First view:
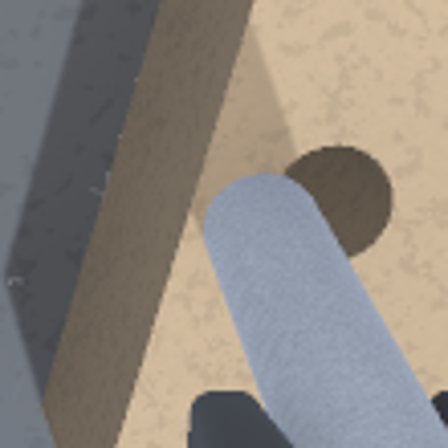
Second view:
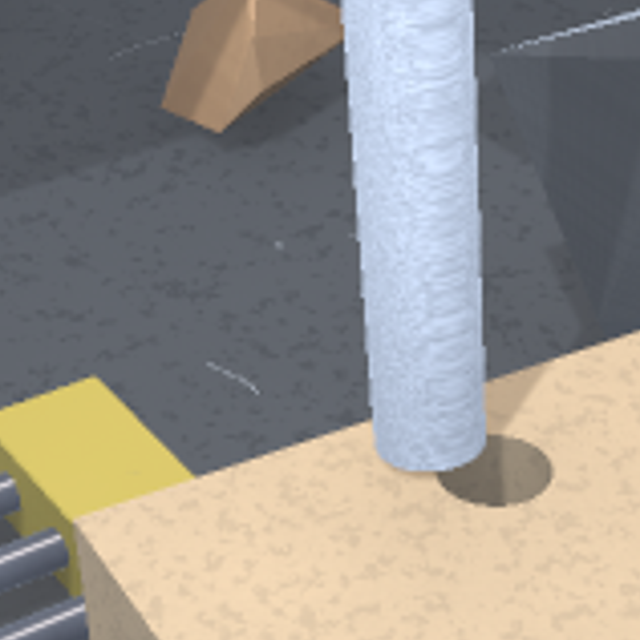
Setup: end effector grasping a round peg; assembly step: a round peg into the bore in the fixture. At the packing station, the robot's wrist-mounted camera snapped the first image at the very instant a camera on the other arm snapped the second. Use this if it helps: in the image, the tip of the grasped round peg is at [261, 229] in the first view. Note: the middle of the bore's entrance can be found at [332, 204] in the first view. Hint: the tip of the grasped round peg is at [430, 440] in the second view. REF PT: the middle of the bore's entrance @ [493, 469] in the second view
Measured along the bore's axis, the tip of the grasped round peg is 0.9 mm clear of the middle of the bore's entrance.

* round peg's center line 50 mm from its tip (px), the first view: [349, 416]
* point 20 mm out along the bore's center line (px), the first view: [391, 265]
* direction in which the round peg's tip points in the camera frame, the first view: [0.12, -0.32, 0.94]
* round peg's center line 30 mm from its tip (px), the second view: [413, 128]
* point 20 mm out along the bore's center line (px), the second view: [503, 277]
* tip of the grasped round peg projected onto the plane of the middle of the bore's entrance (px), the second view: [429, 448]
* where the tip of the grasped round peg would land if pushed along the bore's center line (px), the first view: [259, 226]
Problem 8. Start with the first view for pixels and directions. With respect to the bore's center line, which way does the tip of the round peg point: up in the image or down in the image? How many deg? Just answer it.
up, 0.1 deg
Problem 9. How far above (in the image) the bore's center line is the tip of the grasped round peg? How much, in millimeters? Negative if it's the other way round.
-2.1
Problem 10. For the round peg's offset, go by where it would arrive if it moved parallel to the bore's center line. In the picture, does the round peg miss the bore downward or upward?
It misses downward in the picture.
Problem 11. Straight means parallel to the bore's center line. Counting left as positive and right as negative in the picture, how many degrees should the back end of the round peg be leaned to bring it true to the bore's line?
-4.9°
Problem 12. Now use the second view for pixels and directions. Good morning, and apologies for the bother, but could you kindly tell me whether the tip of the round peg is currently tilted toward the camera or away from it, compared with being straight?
Toward
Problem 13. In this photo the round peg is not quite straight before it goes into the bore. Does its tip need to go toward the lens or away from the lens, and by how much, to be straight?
Away from the lens, 3.4°
